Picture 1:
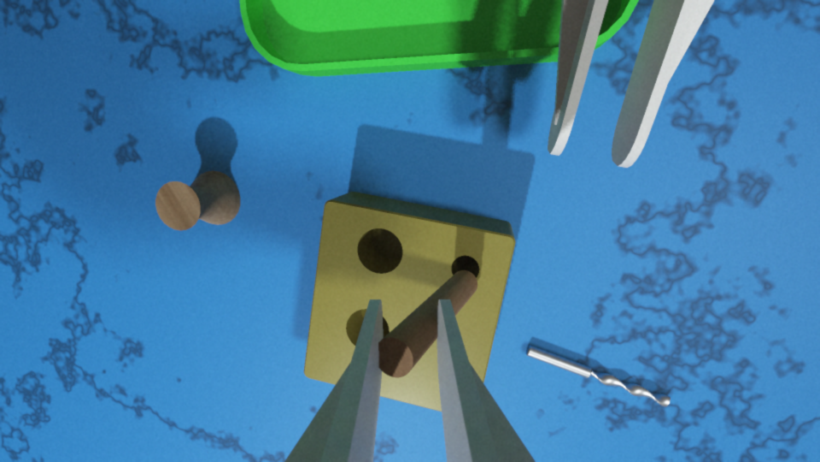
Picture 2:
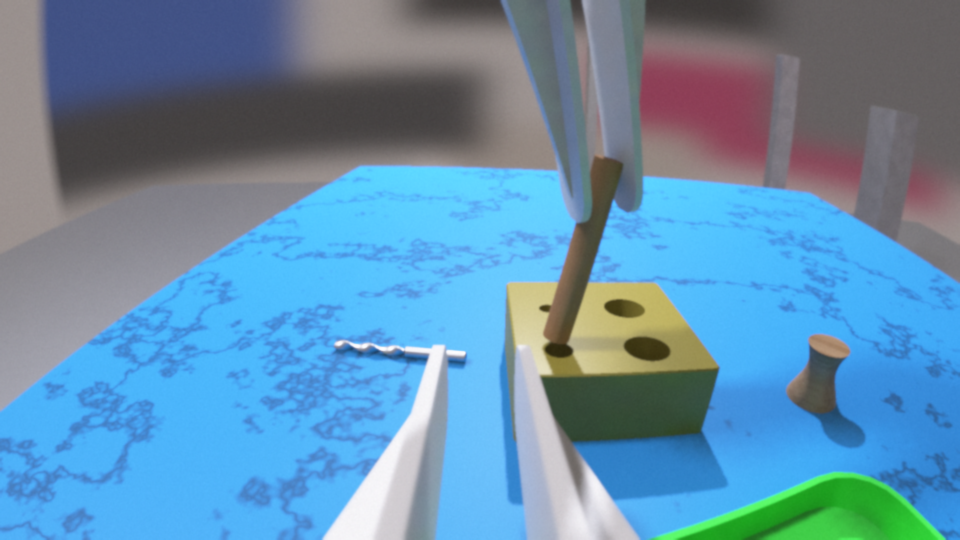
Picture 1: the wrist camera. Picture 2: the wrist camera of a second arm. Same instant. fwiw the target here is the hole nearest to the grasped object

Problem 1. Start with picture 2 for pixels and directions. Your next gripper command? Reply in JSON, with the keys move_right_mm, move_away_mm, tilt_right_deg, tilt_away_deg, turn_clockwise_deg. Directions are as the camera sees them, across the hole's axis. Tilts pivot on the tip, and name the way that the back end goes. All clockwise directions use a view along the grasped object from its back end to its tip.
{"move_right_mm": 1.5, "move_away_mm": -4.3, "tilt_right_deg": -12, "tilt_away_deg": -3, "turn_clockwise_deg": 0}
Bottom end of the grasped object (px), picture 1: [464, 283]
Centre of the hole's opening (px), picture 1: [465, 269]
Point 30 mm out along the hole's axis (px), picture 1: [460, 296]
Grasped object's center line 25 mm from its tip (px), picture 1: [444, 304]
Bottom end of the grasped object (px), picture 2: [556, 336]
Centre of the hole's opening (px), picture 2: [559, 350]
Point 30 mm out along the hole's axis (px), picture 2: [566, 270]
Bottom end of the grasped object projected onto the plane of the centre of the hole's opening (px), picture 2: [555, 343]
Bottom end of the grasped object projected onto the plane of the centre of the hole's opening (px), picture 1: [464, 281]
